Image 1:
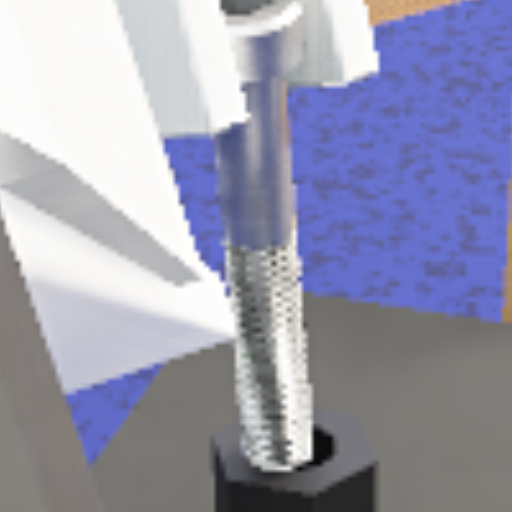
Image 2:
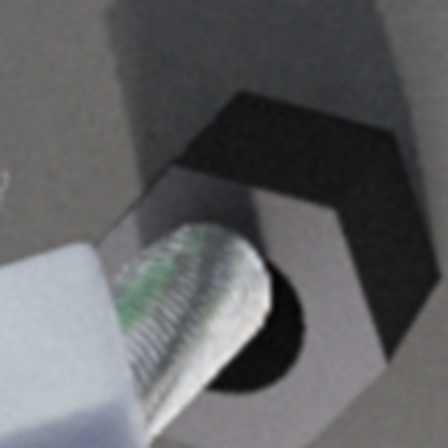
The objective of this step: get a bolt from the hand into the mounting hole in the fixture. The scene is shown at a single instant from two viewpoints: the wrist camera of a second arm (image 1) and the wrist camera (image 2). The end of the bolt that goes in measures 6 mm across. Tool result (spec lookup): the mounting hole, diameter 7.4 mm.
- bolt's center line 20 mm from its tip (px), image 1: [261, 247]
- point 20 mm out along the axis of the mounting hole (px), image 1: [291, 236]
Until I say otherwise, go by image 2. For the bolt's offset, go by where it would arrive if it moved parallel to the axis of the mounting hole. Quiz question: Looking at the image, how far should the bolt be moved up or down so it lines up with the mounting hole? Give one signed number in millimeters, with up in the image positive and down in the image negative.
-1.7 mm
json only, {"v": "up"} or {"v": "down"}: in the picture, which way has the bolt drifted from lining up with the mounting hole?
{"v": "up"}
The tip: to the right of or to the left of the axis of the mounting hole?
left
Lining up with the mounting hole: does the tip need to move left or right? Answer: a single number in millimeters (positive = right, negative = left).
0.8
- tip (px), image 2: [207, 284]
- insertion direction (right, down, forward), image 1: [0.01, 0.76, 0.65]
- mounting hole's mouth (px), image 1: [294, 446]
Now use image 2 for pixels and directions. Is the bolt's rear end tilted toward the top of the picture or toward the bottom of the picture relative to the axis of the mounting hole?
up
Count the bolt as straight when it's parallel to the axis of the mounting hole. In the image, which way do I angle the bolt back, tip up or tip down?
Tip up
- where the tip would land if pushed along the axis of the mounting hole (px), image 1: [279, 455]
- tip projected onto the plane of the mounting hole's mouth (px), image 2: [209, 282]
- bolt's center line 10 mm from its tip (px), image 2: [139, 348]
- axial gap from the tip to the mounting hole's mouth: 0.3 mm
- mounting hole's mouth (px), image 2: [226, 319]
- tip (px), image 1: [279, 452]
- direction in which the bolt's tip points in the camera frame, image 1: [0.06, 0.73, 0.69]
